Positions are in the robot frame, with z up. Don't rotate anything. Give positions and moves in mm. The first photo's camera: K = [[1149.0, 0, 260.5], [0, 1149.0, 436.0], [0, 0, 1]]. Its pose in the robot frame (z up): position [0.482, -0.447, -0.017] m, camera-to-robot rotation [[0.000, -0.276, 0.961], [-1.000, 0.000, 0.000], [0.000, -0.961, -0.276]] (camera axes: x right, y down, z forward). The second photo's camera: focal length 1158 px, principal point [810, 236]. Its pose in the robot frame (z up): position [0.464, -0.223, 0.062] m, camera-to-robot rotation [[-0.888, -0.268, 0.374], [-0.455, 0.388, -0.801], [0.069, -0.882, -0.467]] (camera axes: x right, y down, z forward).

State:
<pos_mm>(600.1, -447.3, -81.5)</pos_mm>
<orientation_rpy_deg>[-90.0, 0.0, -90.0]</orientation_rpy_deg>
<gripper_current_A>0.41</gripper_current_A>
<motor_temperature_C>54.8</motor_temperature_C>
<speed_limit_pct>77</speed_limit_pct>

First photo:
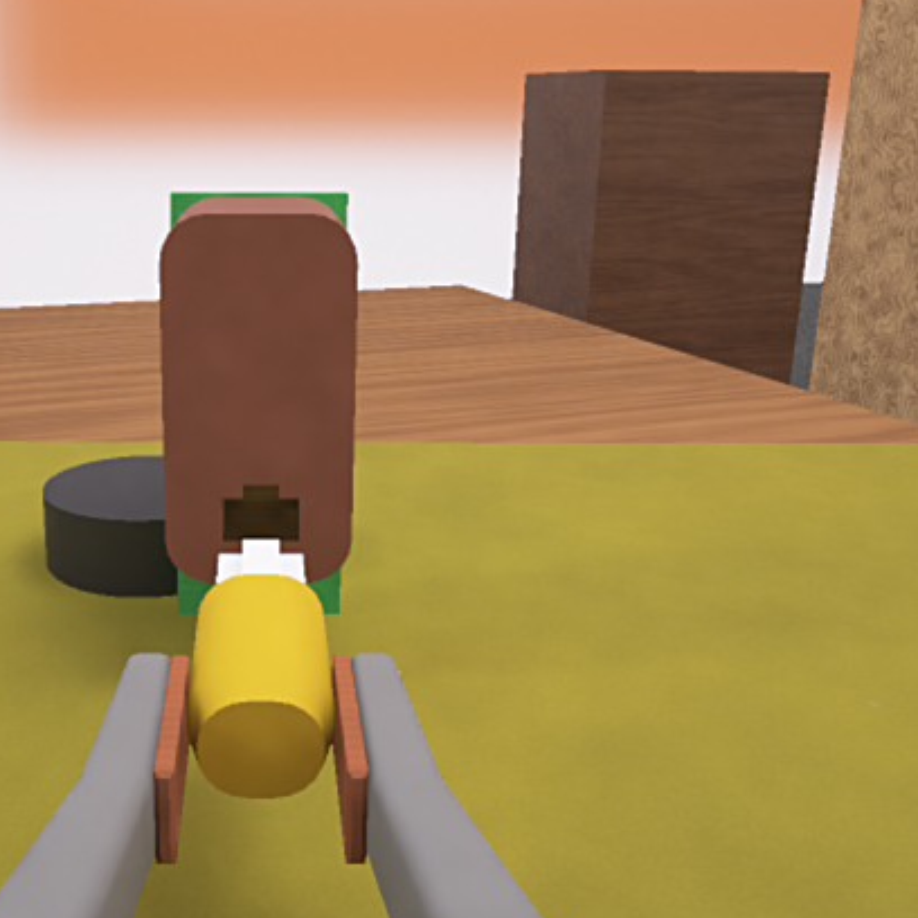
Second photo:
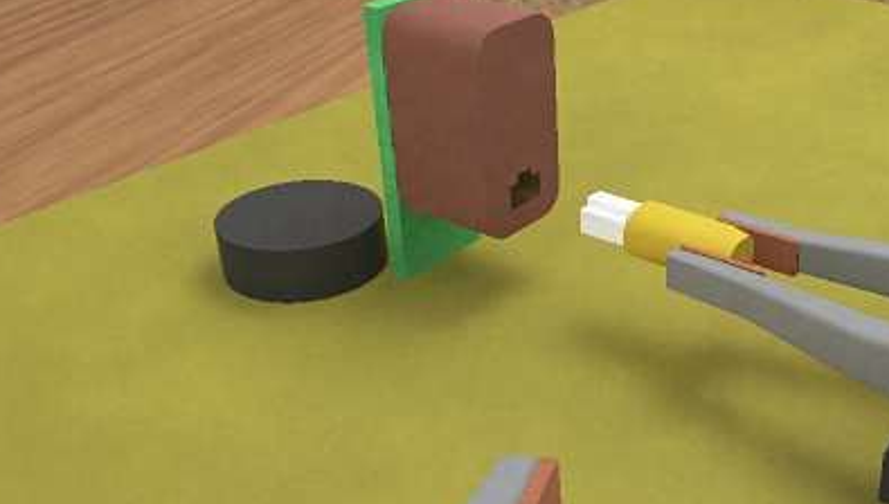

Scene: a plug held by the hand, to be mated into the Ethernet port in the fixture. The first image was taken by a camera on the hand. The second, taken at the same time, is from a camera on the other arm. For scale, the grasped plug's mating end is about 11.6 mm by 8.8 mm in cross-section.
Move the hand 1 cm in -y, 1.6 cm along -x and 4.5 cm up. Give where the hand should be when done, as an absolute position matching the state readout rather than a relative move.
(584.1, -457.3, -36.5)

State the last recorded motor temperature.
54.8 C

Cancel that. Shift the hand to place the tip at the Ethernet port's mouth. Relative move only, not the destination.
(22.8, 0.0, 0.1)
